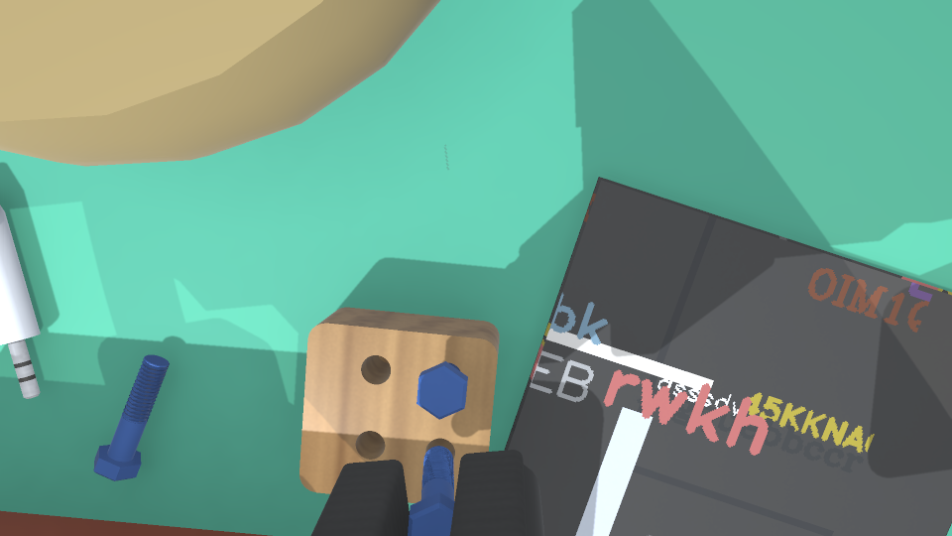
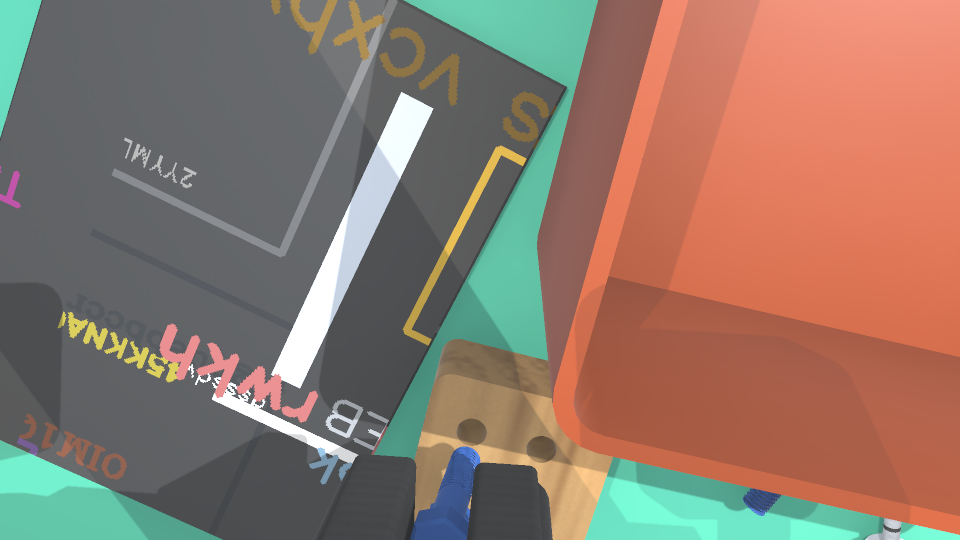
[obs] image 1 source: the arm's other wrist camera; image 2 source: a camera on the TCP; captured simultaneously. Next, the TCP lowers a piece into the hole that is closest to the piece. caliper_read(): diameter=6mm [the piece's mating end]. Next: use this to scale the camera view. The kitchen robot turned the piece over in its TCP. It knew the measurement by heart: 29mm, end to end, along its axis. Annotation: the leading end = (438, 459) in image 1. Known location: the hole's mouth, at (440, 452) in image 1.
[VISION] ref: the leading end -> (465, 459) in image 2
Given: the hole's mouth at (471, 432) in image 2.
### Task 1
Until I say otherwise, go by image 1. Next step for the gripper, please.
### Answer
Tilt the piece's tail end 6 degrees left, pivoting on its leading end. Move the piece 1.8 mm farther from the camera. Then push it straight in.
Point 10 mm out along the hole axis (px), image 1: (435, 471)
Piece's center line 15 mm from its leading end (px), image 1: (437, 493)
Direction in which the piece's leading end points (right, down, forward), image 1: [-0.04, -0.16, 0.99]
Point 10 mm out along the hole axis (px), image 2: (468, 457)
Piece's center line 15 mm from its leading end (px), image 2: (453, 499)
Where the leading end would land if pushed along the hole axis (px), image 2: (468, 439)
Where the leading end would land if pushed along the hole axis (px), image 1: (442, 444)
